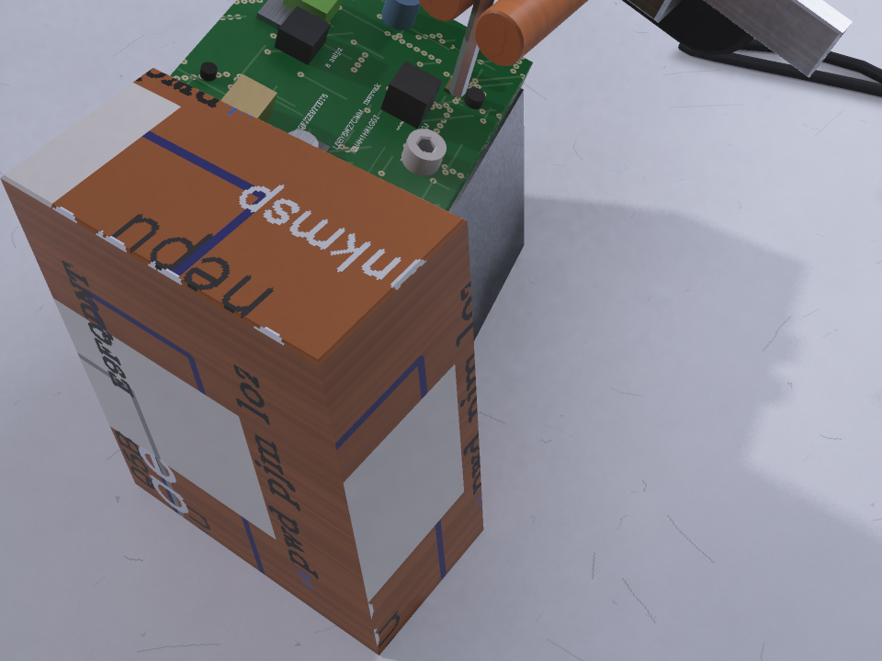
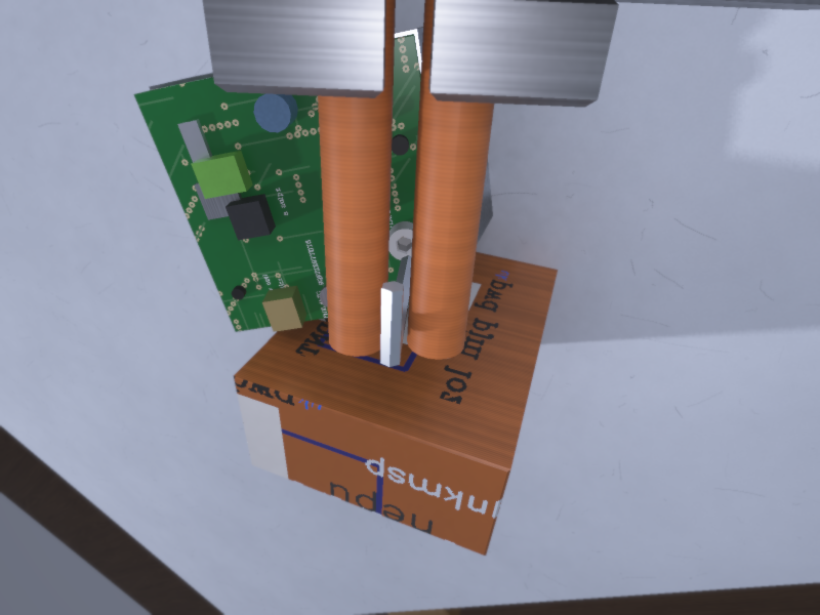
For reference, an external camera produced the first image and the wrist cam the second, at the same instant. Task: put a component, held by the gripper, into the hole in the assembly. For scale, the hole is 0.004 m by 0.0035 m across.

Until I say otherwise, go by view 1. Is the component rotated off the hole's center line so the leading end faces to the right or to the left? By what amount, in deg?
right, 4.5°
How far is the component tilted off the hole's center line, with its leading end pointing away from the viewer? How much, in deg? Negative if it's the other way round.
-1.0
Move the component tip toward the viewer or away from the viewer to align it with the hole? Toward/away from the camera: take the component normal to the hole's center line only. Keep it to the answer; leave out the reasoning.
toward
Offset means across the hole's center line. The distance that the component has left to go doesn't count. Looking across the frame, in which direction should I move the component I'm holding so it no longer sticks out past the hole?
To the left.
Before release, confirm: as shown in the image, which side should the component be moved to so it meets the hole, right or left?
Left
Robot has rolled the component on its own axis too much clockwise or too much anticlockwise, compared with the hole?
clockwise
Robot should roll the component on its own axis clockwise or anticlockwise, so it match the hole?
anticlockwise
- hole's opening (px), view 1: (427, 144)
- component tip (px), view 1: (456, 92)
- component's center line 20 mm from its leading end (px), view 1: (479, 15)
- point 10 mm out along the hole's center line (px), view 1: (440, 112)
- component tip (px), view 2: (408, 261)
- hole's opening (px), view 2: (405, 245)
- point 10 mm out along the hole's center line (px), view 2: (404, 262)
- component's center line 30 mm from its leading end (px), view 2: (393, 340)
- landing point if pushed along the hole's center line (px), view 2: (408, 235)
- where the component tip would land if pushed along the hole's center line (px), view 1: (436, 140)
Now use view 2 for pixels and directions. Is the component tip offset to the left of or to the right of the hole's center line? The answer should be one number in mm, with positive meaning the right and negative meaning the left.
0.8
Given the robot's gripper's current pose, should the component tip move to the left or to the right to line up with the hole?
left
